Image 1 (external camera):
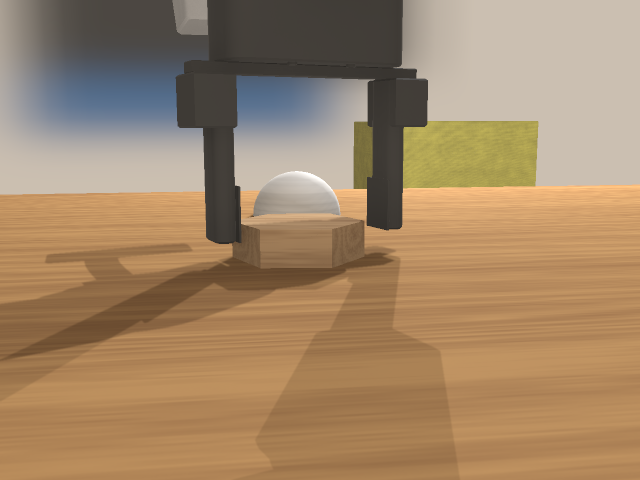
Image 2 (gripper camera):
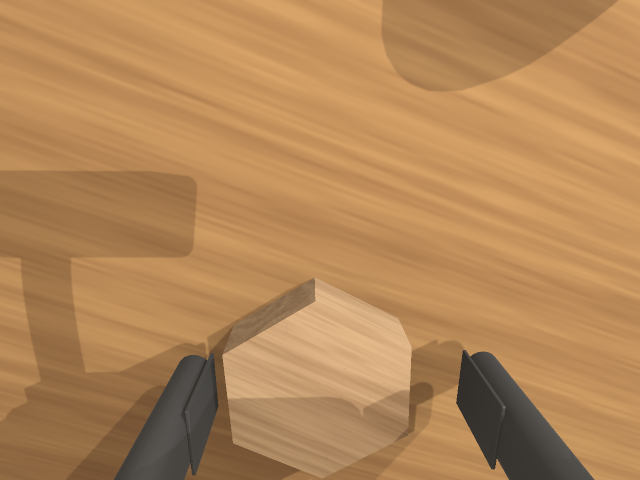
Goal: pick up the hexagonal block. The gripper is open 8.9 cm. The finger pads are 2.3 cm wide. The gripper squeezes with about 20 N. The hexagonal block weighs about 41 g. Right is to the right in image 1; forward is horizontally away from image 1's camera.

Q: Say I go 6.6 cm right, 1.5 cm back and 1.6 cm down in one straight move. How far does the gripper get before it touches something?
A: About 0.7 cm
